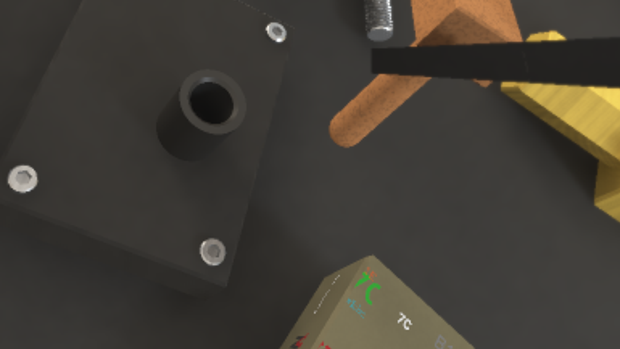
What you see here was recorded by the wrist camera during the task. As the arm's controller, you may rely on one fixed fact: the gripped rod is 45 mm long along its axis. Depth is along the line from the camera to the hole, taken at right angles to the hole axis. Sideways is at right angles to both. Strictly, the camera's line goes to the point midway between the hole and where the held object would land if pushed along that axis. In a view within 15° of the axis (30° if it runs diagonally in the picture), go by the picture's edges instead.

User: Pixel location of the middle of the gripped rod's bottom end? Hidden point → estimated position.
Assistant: (336, 138)
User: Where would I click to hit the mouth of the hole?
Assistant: (213, 101)
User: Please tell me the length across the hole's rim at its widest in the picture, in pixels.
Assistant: 46 px
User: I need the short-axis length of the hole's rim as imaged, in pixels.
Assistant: 39 px
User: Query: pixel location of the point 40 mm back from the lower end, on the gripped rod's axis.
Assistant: (467, 19)
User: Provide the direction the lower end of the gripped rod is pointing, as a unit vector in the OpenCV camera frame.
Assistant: [-0.59, 0.63, 0.50]
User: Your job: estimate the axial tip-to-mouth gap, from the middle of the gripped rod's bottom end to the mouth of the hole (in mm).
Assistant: 8 mm
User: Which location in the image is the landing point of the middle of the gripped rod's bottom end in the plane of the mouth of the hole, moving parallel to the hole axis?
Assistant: (317, 153)
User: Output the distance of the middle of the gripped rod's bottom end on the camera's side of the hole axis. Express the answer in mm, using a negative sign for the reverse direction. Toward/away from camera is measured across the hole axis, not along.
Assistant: -11
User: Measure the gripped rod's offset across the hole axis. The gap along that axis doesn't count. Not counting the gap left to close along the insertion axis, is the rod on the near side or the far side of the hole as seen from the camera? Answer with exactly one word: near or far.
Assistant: far
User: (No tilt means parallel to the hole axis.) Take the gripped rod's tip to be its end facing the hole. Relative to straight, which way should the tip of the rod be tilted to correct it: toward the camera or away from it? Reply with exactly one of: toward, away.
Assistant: away
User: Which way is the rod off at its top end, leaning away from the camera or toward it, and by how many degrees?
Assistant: Away from the camera, 18°
